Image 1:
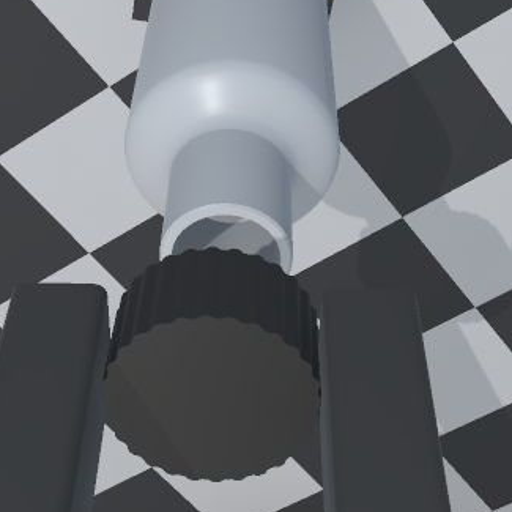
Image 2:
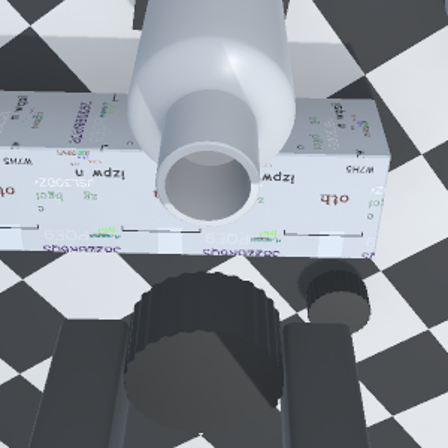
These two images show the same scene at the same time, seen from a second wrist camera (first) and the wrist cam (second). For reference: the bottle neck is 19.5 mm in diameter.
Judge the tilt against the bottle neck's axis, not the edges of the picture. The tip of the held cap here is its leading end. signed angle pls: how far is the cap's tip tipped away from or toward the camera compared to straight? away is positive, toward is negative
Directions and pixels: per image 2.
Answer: -3°
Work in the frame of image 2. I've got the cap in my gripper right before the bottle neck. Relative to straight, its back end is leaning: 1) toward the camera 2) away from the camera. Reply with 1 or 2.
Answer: 2
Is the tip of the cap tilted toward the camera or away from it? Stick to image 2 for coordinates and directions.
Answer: toward
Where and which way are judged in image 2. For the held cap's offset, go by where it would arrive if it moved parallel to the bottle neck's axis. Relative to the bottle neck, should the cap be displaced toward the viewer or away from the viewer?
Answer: Toward the viewer
